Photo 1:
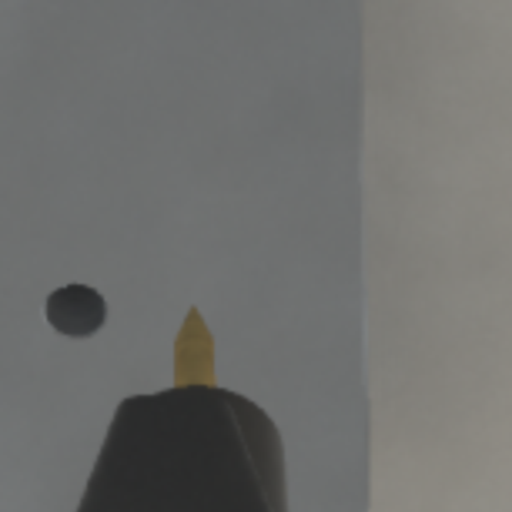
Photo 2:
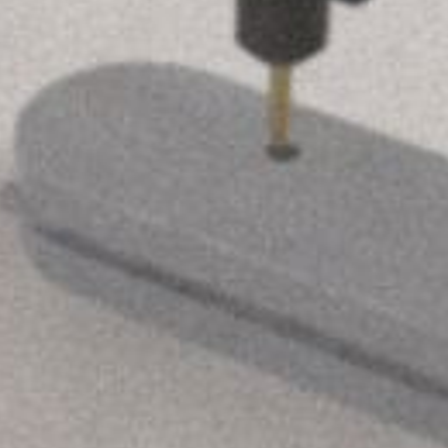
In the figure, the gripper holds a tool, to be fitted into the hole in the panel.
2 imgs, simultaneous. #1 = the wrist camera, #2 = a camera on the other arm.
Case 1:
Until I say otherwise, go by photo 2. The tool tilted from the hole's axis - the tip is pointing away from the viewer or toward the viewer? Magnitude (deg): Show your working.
Tip at [277, 151]
20 mm back along its center line: [282, 9]
If it were straight, that would be at [282, 9]
The difference has a component of 0.0 px toward the viewer
At about 4.25 px/mm, that's 0.0 / 4.25 = 0.0 mm
Its rear end leans asin(0.0 / 20) = 0° that way
=> 0°
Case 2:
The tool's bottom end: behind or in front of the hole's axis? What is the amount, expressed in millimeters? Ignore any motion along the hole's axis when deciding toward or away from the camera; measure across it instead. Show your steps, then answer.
Photo 2: tip at [277, 151], hole at [283, 150]
Photo 1: tip at [193, 308], hole at [75, 311]
Let g be the gap along the axis, d the offset away from photo 2's camera, and s the offset to the right in photo 2
s ≈ -0.6 mm
In photo 2 it looks -0.1 mm out along the axis: 0.83 g + 0.55 d = -0.1
In photo 1 it looks 8.4 mm across the axis (right is positive): -0.8 d - 0.61 s = 8.4
Solving: g = 6.5 mm, d = -10.0 mm
=> in front, 10.0 mm
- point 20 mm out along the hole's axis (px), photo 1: [62, 490]
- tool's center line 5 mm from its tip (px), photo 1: [194, 351]
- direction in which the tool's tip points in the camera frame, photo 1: [0.00, -0.35, 0.94]
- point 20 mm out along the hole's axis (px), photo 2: [288, 15]
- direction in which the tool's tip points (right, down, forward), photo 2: [-0.06, 0.79, 0.61]
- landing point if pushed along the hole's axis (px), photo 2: [276, 195]
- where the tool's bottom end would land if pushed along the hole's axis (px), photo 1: [193, 256]
